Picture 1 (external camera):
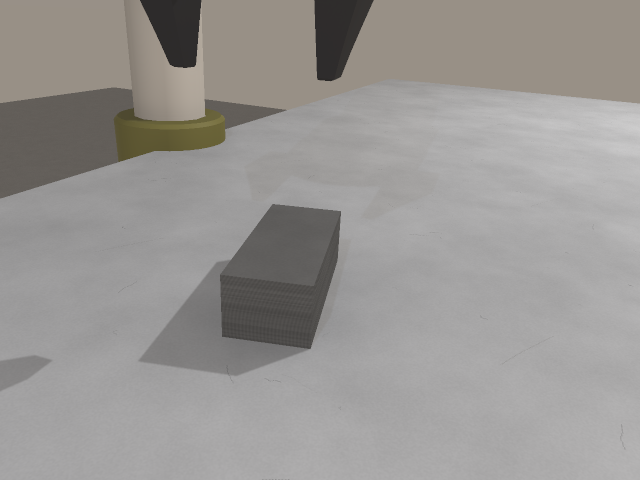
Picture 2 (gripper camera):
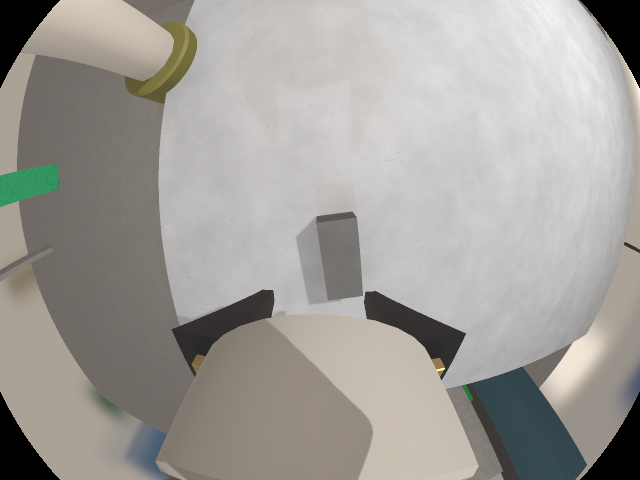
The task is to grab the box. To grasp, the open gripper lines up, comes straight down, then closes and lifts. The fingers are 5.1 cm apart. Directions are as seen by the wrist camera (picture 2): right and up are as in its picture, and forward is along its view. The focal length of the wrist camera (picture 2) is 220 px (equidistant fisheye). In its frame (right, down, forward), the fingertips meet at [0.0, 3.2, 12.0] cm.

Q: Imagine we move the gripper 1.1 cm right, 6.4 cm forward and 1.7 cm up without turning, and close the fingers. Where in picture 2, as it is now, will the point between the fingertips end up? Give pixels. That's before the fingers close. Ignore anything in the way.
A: [332, 257]

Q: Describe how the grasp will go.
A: It's held firmly, and lifts cleanly.
